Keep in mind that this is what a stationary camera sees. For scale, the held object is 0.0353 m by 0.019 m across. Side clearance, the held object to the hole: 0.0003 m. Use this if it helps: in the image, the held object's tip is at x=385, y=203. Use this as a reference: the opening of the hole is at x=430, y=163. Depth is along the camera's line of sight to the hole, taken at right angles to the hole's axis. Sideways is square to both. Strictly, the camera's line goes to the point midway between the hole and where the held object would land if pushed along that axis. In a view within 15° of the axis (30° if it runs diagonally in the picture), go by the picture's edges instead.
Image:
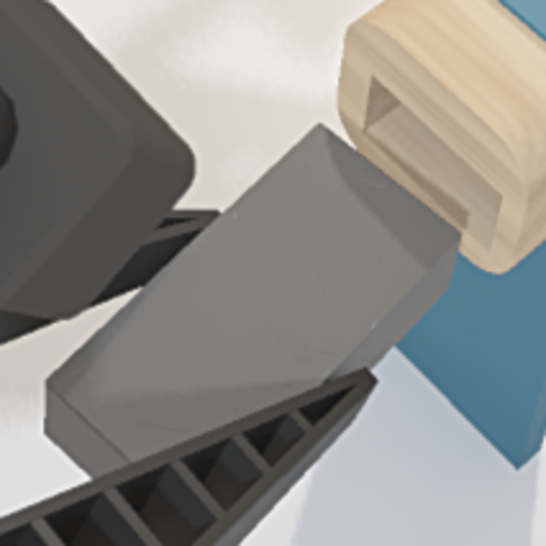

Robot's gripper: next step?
Tilt the held object's rear end 6° up in the image and 3° away from the camera, pivoting on its tip. Shift the held object 0.7 mm up in the image and 2.0 mm toward the camera. Then guide it straight in.
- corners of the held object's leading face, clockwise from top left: x=322, y=123, x=461, y=233, x=448, y=283, x=313, y=175
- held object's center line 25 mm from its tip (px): x=300, y=288
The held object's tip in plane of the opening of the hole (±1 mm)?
no
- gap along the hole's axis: 12.0 mm
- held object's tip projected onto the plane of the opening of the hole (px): x=428, y=169
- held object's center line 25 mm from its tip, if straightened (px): x=289, y=277
